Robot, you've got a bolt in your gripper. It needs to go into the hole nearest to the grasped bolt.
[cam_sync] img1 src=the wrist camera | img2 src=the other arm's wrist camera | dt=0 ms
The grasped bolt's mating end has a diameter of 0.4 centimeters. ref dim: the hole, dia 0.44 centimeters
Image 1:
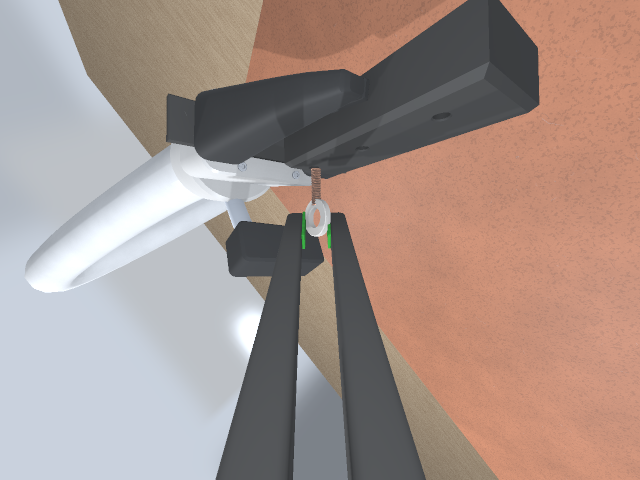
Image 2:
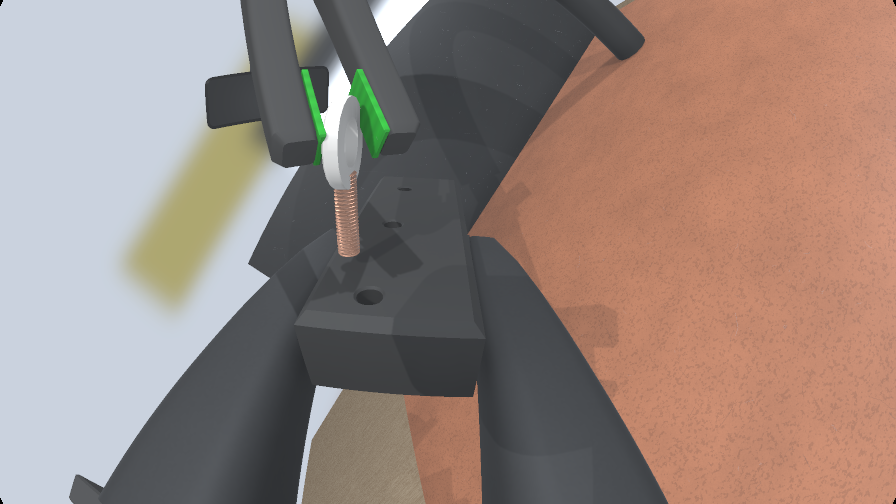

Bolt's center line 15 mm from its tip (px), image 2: (344, 168)
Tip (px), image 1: (315, 169)
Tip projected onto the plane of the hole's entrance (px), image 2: (350, 266)
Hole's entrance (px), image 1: (314, 168)
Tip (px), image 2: (349, 252)
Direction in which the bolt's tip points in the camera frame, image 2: [-0.08, 0.88, 0.47]
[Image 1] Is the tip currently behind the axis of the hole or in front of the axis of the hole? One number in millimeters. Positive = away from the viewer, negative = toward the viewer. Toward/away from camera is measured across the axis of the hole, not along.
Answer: -10
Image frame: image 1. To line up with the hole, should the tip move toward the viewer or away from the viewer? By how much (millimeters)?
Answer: Away, 10 mm
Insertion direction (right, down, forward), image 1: [-0.02, -1.00, 0.01]
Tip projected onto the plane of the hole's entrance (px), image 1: (315, 161)
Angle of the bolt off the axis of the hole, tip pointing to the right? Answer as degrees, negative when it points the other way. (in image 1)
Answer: 0.0
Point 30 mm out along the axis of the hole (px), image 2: (365, 92)
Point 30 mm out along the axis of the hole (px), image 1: (315, 237)
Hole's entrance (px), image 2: (369, 295)
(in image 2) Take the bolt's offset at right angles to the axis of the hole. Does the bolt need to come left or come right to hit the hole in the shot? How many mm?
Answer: Right, 3 mm
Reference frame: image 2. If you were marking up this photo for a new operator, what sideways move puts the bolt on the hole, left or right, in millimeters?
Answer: Right, 3 mm
